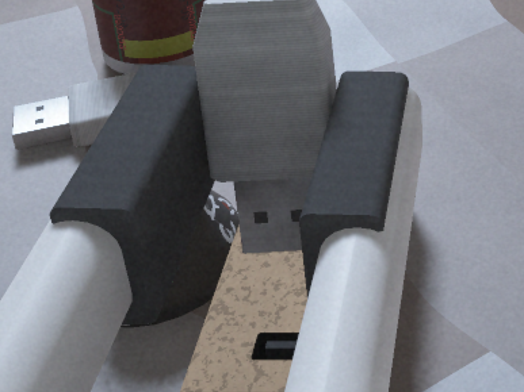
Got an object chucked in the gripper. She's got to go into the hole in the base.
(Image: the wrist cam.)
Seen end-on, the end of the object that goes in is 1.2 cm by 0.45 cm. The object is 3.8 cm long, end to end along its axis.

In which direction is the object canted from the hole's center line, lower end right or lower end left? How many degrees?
right, 1°

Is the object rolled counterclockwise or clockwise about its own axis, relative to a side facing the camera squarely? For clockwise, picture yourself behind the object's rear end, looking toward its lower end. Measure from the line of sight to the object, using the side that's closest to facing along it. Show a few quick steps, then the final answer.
Across its lower end, its midline runs from [246, 246] to [328, 242]
Square to the camera, that would run from [245, 253] to [329, 235]
So it's rolled about 17° clockwise
Answer: clockwise

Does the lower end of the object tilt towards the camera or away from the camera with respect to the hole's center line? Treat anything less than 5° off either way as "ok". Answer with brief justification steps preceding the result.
Lower end at [287, 244]
30 mm back along its center line: [264, 49]
If it were straight, that would be at [270, 74]
The difference has a component of 31.8 px away from the camera
At about 4.0 px/mm, that's 31.8 / 4.0 = 8.0 mm
Its rear end leans asin(8.0 / 30) = 15° that way, so its lower end points towards the camera
Answer: towards

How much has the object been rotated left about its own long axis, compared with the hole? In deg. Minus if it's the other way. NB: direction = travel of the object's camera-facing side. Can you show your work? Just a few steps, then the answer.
Across its lower end, its midline runs from [246, 246] to [328, 242]
Matched to the hole, that would run from [246, 247] to [328, 241]
So it's rolled about 1° left
Answer: 1

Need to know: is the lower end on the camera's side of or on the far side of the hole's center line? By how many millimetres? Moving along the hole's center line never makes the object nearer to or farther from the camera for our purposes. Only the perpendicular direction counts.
camera's side, 1.3 mm

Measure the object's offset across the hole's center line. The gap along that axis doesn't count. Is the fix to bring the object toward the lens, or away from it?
Away from the lens, 1.3 mm.

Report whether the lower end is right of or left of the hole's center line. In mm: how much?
right, 0.5 mm
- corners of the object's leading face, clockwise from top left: [251, 238], [331, 234], [325, 250], [242, 254]
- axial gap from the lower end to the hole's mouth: 22.6 mm
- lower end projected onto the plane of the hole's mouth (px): [298, 351]
